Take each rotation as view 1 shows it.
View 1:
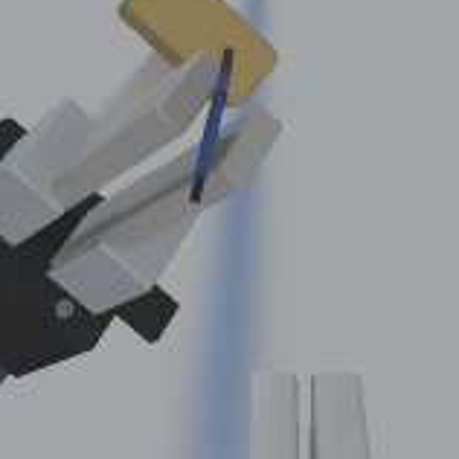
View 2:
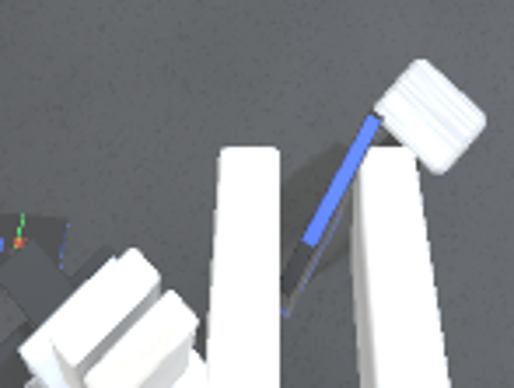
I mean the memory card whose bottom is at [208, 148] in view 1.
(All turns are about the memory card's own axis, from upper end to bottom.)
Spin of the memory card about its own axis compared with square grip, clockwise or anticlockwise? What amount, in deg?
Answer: 30.2° anticlockwise
